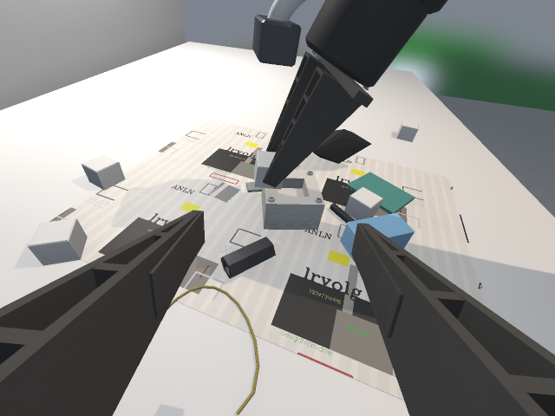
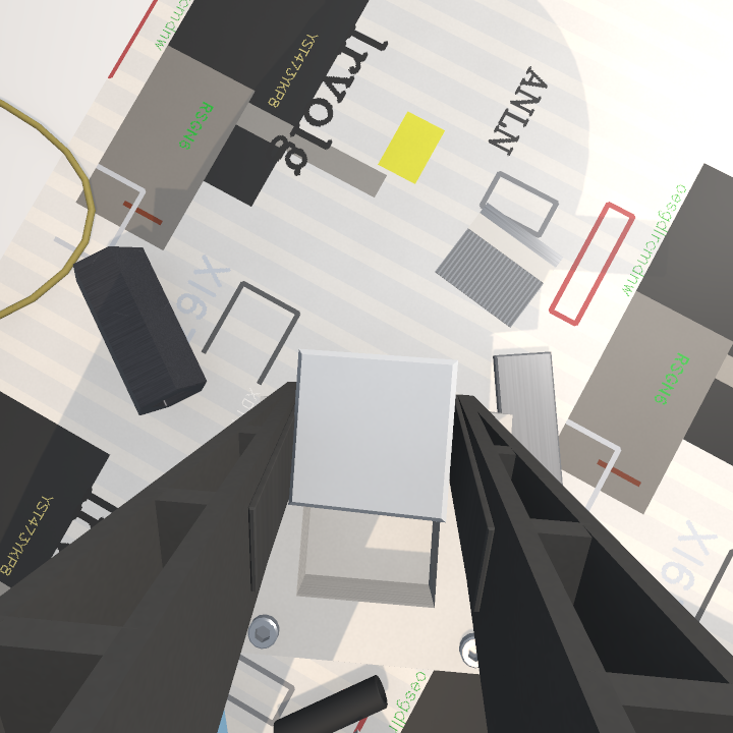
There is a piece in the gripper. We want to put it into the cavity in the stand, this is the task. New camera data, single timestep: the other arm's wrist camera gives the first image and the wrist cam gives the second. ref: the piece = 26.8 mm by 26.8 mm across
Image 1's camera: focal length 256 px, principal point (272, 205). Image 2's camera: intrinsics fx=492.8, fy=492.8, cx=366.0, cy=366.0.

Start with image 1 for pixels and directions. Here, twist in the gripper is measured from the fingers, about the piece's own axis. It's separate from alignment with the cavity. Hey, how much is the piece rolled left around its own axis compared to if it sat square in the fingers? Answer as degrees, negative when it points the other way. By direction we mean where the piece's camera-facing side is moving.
-0.2
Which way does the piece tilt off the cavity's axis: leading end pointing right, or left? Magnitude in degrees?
5.4° left
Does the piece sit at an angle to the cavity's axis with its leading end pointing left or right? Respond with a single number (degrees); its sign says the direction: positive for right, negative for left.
-5.4
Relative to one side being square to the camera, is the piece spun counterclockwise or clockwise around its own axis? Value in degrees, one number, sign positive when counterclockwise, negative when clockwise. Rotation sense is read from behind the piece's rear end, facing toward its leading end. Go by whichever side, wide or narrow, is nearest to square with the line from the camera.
10.0
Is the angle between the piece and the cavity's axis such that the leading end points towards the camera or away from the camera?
Away
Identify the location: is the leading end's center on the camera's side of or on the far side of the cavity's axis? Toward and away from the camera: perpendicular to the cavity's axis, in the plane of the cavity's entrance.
Camera's side
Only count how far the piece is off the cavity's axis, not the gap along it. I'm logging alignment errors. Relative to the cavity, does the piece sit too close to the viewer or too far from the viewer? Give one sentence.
It sits too close to the viewer.
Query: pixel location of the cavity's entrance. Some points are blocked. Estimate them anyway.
(292, 186)
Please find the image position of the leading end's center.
(267, 179)
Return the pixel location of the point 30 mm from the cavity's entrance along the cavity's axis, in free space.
(296, 162)
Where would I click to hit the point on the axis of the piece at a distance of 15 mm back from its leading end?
(269, 168)
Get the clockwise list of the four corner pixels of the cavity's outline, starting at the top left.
(276, 177), (304, 178), (309, 196), (278, 195)
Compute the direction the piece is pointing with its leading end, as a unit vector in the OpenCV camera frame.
[-0.17, 0.68, 0.71]
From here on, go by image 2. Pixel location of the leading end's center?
(385, 416)
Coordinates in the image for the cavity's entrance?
(370, 531)
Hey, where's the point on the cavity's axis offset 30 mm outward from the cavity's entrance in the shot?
(366, 581)
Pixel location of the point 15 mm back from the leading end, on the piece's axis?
(377, 426)
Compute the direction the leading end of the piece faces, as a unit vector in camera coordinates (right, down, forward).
[0.13, -0.01, 0.99]
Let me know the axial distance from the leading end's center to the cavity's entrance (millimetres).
7
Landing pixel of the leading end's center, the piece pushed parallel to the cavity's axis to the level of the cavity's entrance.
(384, 415)
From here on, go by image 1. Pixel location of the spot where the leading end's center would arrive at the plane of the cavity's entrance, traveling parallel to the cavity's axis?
(266, 185)
